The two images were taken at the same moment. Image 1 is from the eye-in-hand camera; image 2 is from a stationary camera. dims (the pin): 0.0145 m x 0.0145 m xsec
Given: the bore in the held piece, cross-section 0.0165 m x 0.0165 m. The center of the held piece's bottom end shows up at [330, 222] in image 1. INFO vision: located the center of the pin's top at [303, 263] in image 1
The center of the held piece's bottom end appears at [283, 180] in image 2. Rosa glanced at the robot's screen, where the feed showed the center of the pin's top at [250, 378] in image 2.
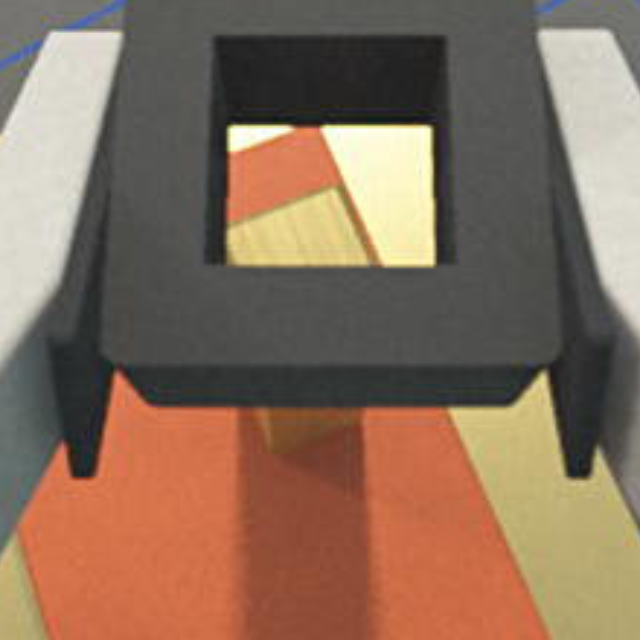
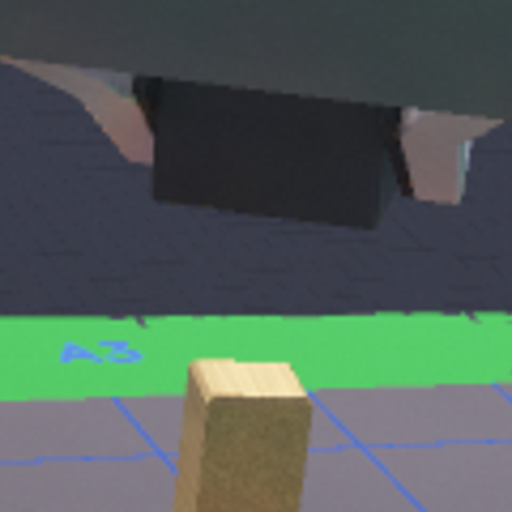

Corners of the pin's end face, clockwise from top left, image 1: [224, 231], [335, 188], [383, 296], [268, 343]
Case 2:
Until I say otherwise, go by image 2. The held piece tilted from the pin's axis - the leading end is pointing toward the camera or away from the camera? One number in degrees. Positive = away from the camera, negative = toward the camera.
1.6
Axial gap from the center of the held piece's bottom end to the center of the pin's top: 0.0294 m
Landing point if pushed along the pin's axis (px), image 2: [257, 394]
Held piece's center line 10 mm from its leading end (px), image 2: [290, 104]
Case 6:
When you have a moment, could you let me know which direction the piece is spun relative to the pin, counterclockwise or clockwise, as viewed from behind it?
Clockwise
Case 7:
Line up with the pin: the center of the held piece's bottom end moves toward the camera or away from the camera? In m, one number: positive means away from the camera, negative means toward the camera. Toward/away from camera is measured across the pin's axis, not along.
0.0056
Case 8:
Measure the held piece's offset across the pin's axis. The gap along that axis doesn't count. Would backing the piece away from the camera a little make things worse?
No
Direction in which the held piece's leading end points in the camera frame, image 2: [-0.05, 0.84, 0.54]
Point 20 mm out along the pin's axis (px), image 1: [304, 198]
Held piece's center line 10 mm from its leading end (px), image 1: [330, 183]
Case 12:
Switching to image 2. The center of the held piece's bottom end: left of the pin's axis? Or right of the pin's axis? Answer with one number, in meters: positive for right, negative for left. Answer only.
0.0012
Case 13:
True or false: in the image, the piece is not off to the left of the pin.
True
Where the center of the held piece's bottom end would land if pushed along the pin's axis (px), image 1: [322, 315]
